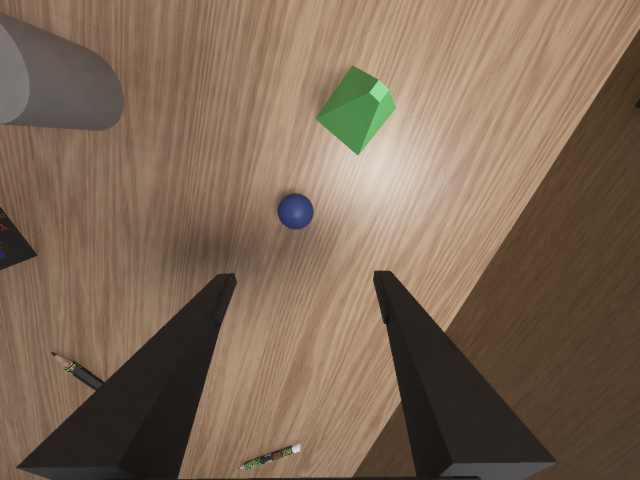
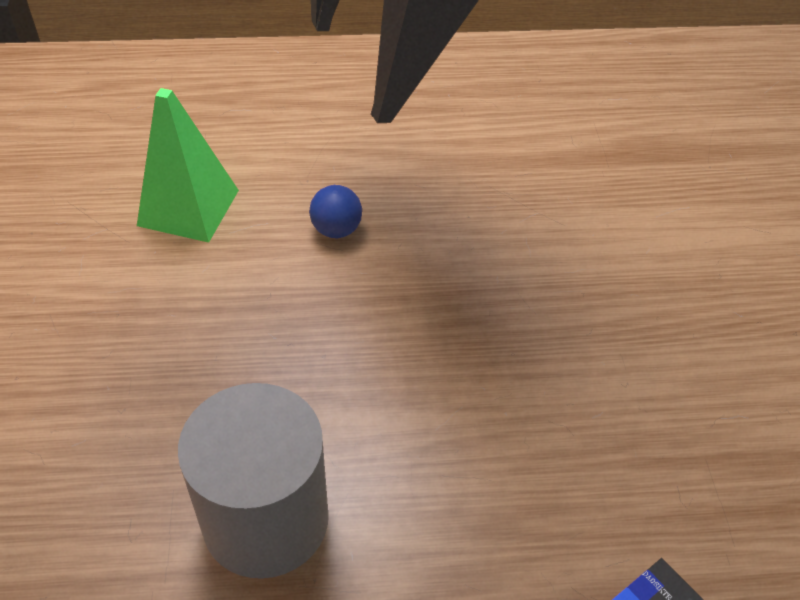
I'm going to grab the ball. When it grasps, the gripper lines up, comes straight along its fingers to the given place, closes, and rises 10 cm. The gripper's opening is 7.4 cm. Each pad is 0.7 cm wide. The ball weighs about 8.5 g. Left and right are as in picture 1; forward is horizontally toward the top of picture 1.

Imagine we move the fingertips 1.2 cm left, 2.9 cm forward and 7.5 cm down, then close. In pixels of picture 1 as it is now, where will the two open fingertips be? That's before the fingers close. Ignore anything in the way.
(247, 196) and (341, 194)

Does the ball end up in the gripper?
No

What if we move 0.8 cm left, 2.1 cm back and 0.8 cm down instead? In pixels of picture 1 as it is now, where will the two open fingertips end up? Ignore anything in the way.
(231, 300) and (354, 298)

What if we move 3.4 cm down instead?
(252, 251) and (363, 249)
